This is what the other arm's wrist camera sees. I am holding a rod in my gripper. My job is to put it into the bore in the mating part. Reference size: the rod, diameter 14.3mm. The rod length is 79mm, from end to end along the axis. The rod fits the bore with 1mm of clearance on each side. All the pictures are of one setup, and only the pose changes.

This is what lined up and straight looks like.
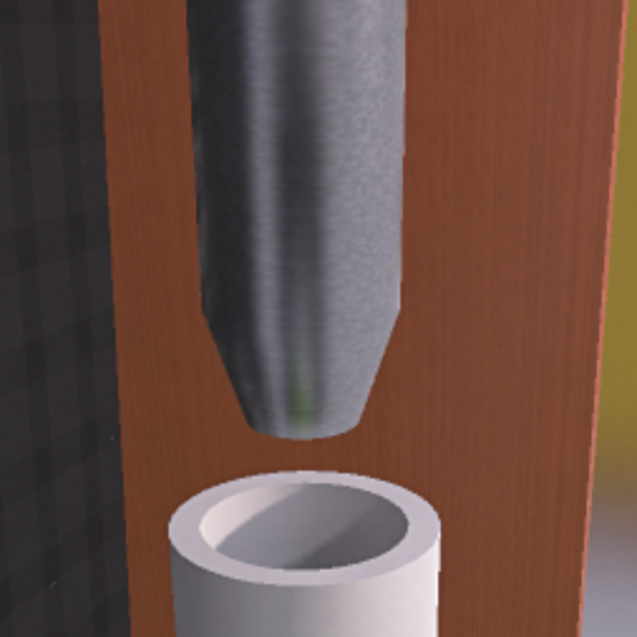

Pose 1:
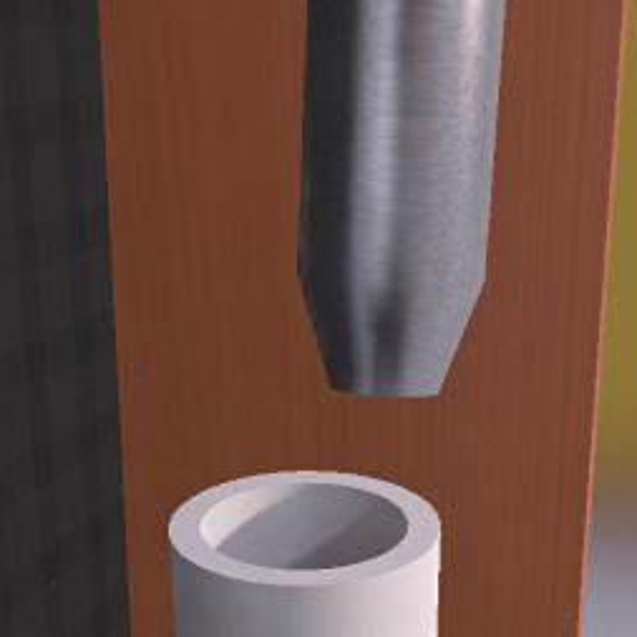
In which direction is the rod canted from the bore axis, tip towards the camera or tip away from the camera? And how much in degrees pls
13° towards

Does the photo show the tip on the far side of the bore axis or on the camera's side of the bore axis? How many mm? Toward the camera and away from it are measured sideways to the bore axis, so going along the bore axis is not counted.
5.4 mm to the far side

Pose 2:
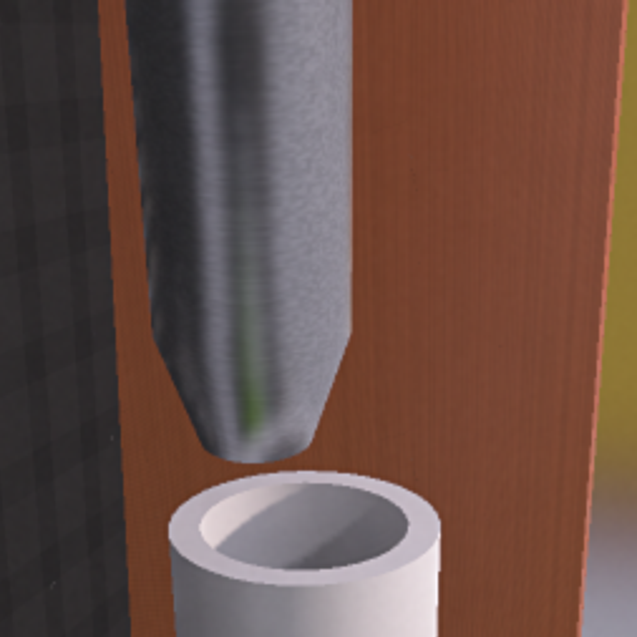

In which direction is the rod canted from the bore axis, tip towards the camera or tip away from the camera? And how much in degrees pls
5° away

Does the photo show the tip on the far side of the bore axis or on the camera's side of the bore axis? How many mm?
0.0 mm

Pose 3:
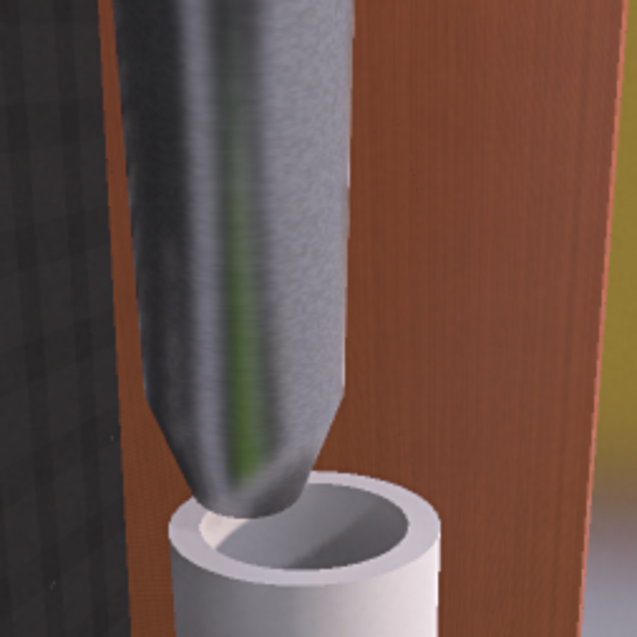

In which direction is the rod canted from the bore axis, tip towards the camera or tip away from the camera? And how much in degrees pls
11° away

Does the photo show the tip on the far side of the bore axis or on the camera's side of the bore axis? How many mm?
1.3 mm to the camera's side

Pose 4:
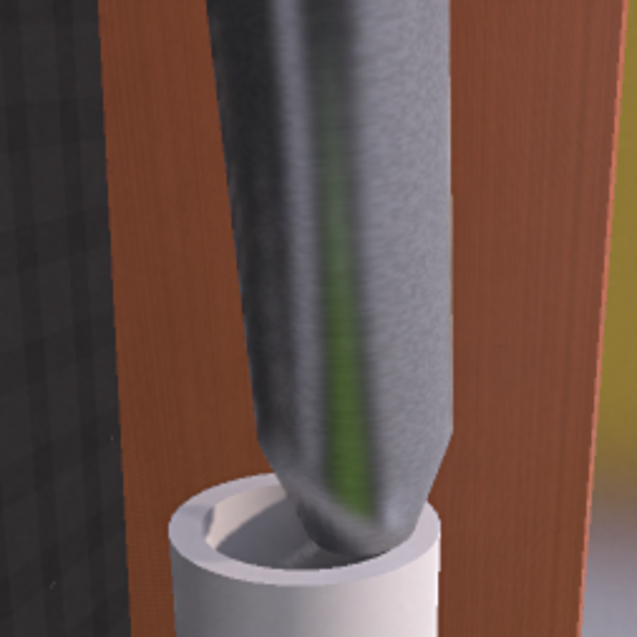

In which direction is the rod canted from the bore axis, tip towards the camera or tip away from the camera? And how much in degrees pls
11° away

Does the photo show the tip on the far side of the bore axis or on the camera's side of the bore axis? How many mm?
2.0 mm to the camera's side
